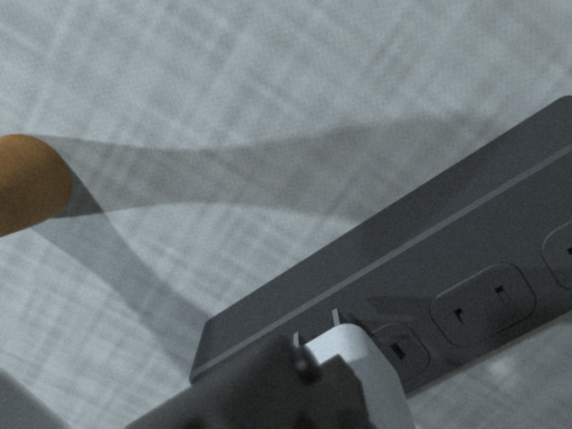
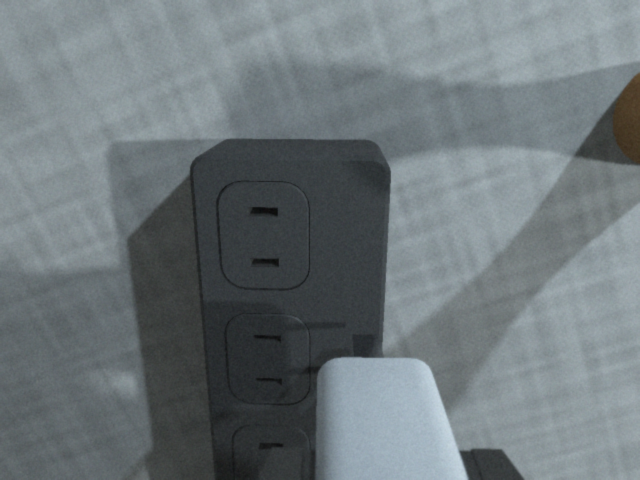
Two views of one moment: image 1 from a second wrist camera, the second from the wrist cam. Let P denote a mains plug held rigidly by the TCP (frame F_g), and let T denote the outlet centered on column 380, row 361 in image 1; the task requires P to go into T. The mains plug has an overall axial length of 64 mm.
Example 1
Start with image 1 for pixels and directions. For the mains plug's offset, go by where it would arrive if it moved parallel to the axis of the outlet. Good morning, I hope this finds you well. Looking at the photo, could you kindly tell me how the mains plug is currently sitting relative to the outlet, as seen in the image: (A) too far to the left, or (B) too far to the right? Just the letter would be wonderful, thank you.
A
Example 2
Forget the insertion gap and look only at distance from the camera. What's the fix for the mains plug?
Move it away from the camera.
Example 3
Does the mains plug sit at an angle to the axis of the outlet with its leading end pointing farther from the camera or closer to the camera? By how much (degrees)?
2° farther
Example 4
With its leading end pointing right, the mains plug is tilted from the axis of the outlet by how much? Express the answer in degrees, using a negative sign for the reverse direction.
-1
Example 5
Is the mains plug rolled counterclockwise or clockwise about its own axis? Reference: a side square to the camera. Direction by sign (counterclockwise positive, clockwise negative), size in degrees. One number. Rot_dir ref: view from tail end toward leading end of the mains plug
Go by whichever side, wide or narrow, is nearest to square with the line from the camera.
+29
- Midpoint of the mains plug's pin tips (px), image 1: [321, 328]
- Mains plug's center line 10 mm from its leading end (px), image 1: [324, 352]
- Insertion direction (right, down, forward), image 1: [0.01, -0.39, 0.92]
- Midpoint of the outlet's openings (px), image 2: [267, 360]
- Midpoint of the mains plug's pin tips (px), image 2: [364, 359]
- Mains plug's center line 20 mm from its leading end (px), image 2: [372, 415]
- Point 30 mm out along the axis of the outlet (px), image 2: [248, 443]
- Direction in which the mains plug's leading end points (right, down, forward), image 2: [0.01, -0.35, 0.94]
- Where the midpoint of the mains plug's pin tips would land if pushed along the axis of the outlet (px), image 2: [363, 345]
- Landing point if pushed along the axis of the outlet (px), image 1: [320, 314]
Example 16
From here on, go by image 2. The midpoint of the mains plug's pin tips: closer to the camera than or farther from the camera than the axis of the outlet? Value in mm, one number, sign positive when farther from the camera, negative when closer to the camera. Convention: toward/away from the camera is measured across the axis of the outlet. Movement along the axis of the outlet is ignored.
-7
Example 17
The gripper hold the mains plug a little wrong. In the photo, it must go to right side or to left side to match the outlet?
Left side
